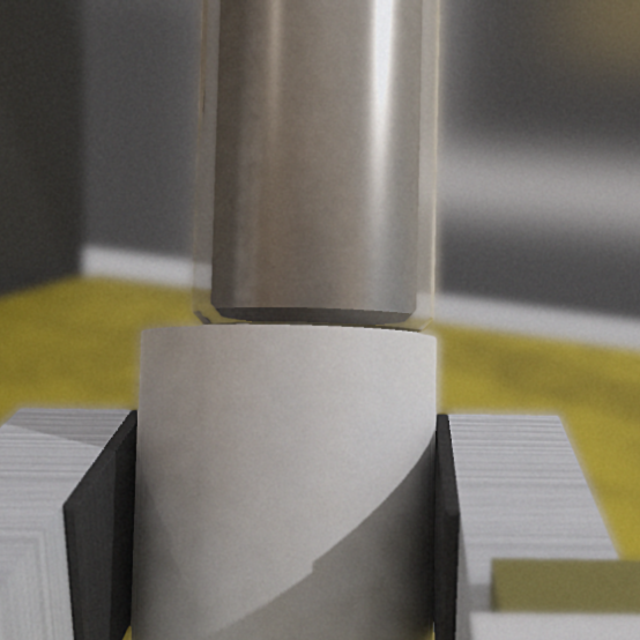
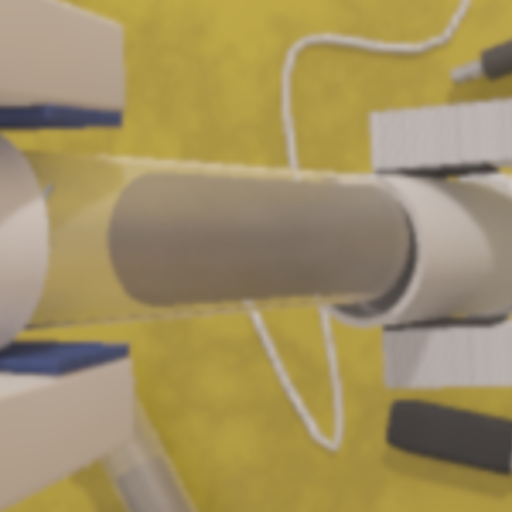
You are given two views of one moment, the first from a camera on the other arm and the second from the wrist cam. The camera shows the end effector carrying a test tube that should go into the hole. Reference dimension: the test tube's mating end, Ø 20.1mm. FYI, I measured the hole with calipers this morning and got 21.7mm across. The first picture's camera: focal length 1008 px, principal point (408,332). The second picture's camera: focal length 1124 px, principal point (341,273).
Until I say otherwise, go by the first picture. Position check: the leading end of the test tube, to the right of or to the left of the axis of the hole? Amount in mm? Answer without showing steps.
right, 1.9 mm
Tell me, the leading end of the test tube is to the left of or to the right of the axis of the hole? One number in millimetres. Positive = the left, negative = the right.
-1.9
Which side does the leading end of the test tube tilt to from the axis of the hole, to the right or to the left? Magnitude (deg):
0°
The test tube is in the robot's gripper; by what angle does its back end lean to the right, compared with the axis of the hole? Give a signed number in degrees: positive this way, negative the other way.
0
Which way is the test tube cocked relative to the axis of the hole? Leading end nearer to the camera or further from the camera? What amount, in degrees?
further, 1°
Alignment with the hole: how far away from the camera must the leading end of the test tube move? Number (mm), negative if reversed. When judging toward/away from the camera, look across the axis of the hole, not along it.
+0.5
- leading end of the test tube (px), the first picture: (314,328)
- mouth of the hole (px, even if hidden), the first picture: (291,335)
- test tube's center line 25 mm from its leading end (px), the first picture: (321,33)
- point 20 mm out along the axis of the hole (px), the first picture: (296,100)
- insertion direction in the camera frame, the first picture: [-0.01, 1.00, -0.07]
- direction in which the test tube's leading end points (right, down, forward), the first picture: [-0.02, 1.00, -0.05]
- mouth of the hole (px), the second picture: (360,250)
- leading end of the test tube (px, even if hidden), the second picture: (359,238)
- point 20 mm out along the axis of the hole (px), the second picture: (279,253)
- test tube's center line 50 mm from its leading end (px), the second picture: (126,239)
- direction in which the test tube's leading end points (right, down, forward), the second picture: [0.59, -0.03, 0.81]
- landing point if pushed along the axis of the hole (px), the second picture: (361,238)
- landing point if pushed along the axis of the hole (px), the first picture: (313,335)
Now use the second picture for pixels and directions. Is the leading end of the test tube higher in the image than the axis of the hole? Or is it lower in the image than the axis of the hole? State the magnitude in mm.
higher, 1.9 mm
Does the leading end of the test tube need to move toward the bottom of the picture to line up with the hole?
yes
